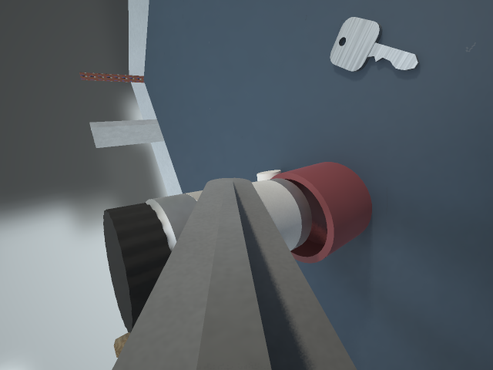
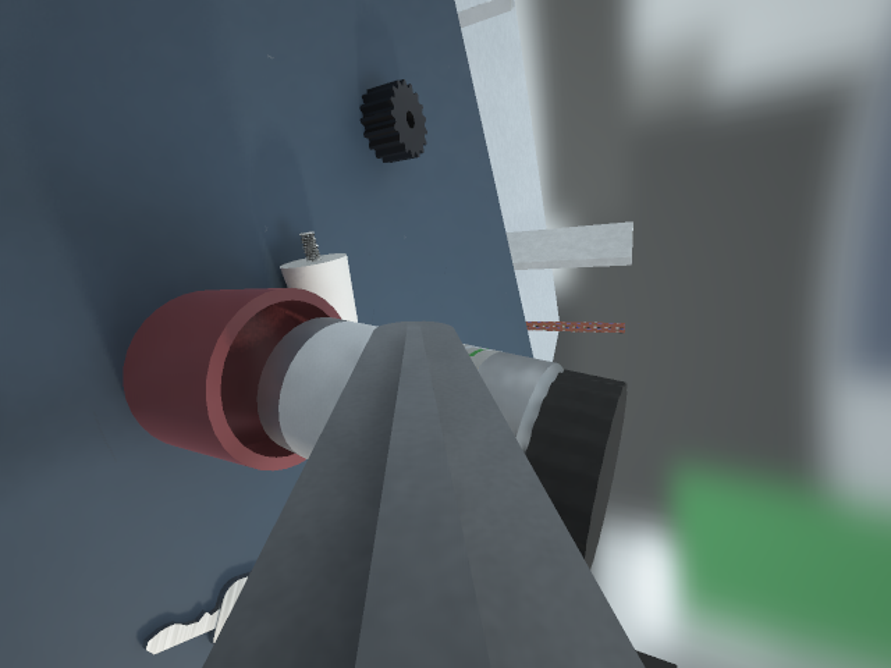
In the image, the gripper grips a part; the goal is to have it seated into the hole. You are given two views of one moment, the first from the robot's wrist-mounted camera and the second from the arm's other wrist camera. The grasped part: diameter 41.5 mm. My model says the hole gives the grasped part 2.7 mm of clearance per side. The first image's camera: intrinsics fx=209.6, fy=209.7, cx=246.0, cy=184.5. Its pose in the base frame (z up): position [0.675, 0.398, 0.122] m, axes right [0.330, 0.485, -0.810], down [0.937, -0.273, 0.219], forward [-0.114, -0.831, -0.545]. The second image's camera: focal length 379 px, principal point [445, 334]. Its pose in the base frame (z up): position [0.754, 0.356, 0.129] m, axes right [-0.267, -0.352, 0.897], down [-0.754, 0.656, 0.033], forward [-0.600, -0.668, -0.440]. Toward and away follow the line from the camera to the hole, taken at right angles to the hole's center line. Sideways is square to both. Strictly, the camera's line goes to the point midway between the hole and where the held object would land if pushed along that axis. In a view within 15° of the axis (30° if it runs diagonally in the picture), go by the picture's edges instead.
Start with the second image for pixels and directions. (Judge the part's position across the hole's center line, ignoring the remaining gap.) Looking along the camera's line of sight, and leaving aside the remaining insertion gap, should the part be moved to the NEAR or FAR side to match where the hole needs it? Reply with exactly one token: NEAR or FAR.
NEAR
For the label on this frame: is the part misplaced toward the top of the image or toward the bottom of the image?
Bottom
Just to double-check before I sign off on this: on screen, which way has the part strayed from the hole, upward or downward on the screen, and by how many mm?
Downward, 0.6 mm
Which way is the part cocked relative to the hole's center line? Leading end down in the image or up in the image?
up
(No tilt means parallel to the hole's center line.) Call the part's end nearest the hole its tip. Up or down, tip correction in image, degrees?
Down 8°
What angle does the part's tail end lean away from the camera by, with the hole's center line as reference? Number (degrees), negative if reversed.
-3
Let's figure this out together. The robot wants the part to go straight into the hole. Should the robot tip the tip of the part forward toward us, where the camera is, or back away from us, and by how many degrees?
Forward toward us, 3 degrees.
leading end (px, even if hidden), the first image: [282, 212]
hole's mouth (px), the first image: [291, 217]
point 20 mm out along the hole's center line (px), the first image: [266, 229]
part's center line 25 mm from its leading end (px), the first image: [251, 223]
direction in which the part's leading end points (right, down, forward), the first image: [0.75, -0.13, 0.65]
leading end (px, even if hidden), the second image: [315, 381]
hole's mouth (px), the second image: [295, 377]
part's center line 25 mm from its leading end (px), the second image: [376, 402]
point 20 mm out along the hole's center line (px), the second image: [347, 383]
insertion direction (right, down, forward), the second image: [-0.90, -0.03, 0.44]
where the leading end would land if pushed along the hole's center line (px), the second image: [308, 381]
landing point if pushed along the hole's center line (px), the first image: [286, 211]
